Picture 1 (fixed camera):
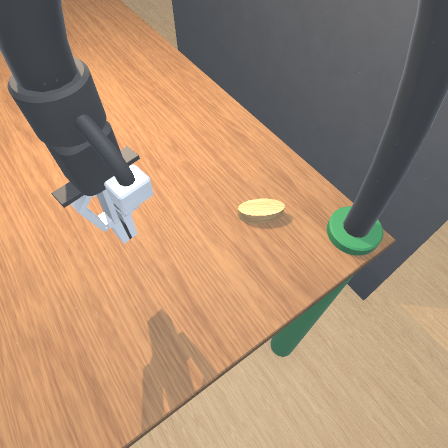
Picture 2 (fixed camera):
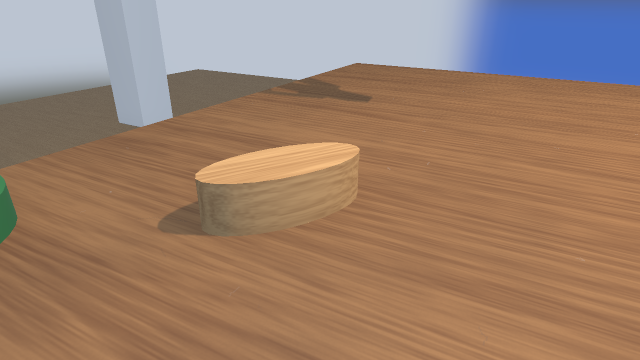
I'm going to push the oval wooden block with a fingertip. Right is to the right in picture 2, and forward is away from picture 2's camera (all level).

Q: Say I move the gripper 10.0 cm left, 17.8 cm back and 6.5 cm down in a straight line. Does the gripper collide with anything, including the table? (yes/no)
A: no
